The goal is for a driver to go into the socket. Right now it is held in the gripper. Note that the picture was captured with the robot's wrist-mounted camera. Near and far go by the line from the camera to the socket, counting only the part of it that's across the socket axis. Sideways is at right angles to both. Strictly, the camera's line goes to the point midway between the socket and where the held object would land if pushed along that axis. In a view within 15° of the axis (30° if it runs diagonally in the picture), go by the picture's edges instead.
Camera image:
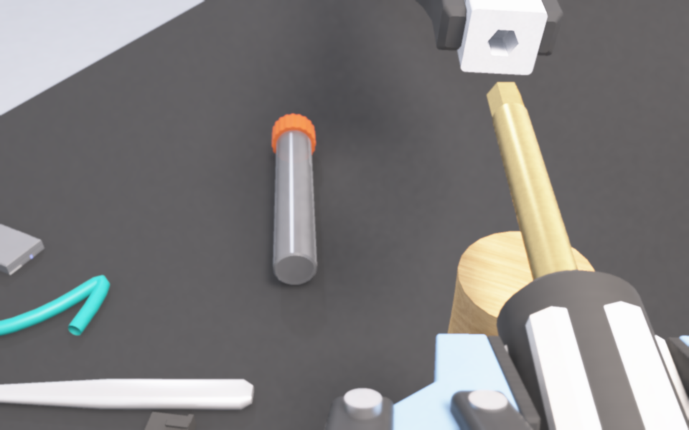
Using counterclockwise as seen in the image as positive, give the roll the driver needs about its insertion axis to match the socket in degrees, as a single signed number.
-3
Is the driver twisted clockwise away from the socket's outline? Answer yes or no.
No
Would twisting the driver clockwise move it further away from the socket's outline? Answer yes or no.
No
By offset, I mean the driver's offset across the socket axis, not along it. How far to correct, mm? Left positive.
-3.6 mm
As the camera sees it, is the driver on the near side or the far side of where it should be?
the near side
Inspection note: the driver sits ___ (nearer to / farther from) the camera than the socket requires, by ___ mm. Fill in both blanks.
Nearer to, 1.7 mm
